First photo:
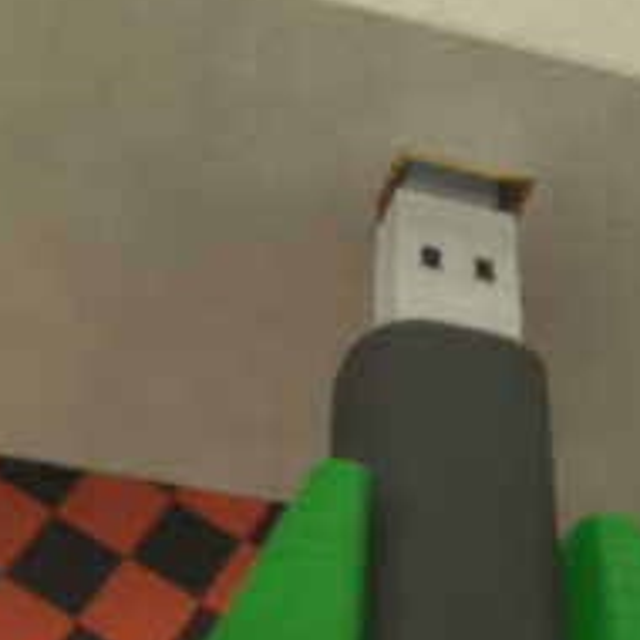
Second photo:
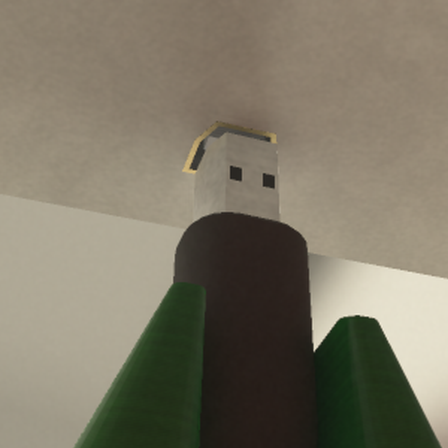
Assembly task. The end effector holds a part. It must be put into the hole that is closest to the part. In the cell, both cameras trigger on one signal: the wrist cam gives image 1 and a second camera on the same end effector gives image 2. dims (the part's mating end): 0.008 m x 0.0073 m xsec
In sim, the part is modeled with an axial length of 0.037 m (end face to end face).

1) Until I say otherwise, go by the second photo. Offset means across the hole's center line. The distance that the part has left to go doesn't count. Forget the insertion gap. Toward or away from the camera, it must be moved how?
Away from the camera
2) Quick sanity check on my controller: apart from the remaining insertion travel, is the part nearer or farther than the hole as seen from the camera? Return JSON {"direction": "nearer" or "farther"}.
{"direction": "nearer"}
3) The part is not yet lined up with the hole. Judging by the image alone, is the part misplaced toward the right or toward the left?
Toward the right
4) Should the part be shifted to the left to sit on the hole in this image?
Yes
